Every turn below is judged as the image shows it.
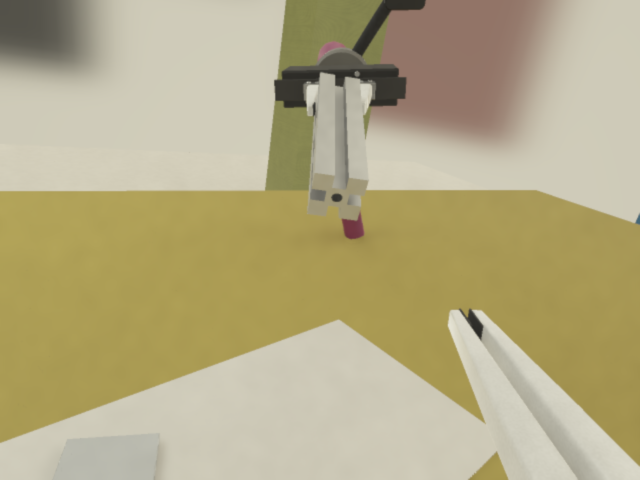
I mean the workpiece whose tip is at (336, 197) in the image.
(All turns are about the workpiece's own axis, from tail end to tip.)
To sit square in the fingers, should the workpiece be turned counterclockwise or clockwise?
counterclockwise
